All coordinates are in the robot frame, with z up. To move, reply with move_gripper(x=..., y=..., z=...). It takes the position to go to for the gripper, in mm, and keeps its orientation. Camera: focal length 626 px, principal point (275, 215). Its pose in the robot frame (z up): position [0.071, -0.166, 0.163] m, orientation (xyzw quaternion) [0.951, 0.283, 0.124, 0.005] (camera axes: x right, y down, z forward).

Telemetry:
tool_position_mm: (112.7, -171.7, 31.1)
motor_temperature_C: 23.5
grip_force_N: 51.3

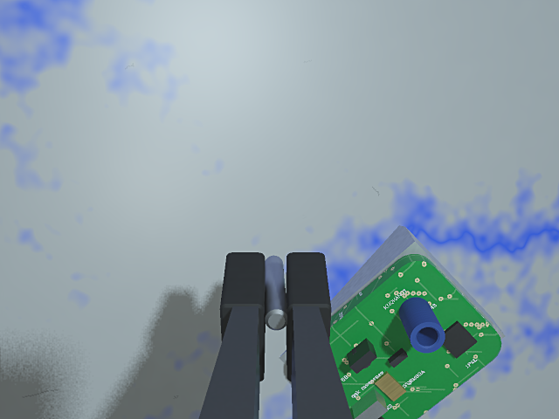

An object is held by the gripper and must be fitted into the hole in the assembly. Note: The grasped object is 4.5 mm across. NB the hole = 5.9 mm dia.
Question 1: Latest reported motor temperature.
23.5 C
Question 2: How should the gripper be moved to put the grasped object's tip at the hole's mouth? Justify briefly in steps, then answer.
Now at (112.7, -171.7, 31.1)
Move by (52.3, 5.5, -11.5)
x: 112.7 + 52.3 = 165.0
y: -171.7 + 5.5 = -166.2
z: 31.1 - 11.5 = 19.6
Final answer: move_gripper(x=165.0, y=-166.2, z=19.6)
